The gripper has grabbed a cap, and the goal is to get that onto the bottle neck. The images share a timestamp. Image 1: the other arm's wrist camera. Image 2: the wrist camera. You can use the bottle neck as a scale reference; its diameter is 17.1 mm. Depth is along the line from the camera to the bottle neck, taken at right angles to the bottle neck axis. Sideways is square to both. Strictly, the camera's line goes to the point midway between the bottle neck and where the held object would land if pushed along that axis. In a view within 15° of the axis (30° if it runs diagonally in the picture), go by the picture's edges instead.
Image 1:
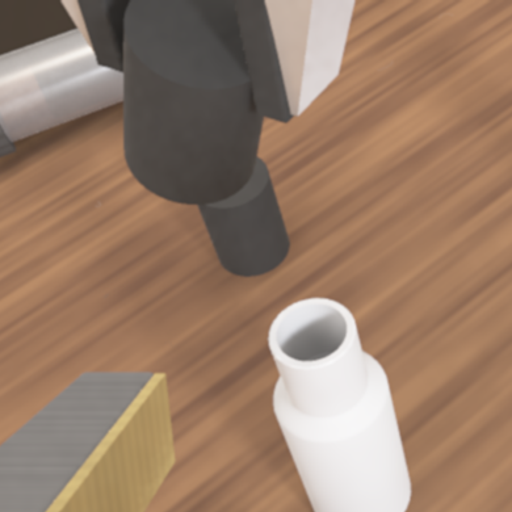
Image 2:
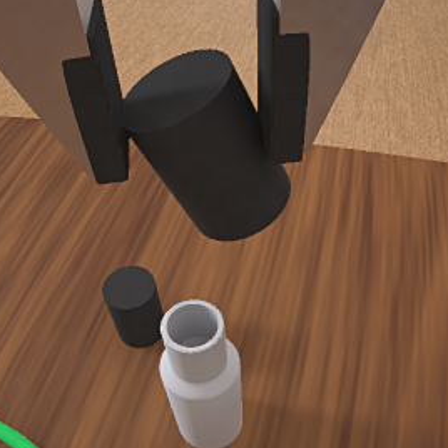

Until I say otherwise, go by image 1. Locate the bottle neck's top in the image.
(311, 332)
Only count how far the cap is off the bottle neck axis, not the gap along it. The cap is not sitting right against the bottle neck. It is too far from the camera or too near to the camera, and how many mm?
Too far from the camera, by 10.4 mm.
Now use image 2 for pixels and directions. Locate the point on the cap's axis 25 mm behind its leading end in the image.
(185, 107)
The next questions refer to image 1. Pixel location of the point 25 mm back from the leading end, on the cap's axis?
(200, 51)
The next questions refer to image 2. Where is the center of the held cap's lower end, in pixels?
(241, 199)
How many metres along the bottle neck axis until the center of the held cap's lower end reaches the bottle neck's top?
0.0436 m
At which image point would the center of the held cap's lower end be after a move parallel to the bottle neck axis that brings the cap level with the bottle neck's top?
(245, 318)
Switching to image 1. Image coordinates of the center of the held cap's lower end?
(191, 152)
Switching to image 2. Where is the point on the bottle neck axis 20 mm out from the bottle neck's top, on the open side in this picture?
(183, 279)
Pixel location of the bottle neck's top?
(192, 325)
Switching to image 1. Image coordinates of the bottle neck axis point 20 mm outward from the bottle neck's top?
(291, 267)
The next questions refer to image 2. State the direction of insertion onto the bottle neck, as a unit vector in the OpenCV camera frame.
[0.08, 0.72, 0.69]
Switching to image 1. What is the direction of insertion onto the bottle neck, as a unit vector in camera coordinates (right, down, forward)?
[0.04, 0.59, 0.80]
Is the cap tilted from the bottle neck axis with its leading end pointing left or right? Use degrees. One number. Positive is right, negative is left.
-15
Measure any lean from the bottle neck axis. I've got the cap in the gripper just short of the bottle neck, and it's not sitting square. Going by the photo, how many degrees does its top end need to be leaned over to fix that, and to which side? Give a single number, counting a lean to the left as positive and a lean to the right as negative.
15°
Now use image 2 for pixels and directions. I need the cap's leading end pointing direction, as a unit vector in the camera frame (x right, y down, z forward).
[0.43, 0.62, 0.66]
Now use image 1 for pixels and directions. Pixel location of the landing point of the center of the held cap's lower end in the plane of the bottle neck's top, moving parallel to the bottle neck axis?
(250, 309)
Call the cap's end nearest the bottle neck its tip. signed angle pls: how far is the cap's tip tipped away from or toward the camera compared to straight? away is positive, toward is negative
+14°
